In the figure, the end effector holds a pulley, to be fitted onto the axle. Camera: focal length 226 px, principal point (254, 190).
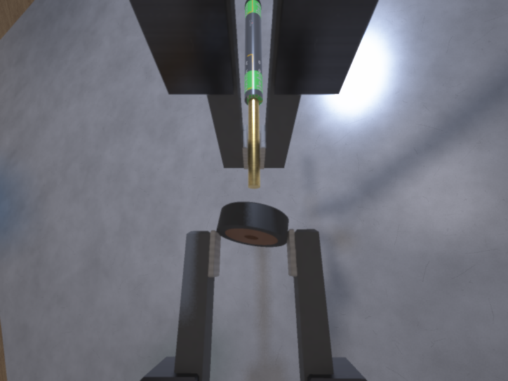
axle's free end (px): (254, 187)
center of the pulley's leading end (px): (254, 215)
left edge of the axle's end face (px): (248, 187)
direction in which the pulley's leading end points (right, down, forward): [0.15, -0.88, 0.45]
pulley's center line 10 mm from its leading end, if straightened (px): (255, 236)
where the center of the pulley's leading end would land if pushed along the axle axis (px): (254, 186)
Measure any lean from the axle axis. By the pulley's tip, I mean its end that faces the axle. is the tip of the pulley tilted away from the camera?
yes
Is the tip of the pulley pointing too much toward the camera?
No
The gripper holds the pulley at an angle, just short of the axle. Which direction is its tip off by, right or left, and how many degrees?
Right, 9 degrees
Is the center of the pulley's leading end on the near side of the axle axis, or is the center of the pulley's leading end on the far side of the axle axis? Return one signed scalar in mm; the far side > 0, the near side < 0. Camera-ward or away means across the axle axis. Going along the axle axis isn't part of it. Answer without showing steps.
-1.3
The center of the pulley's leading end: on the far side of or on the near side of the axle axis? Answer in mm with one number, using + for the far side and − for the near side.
-1.3
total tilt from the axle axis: 13°
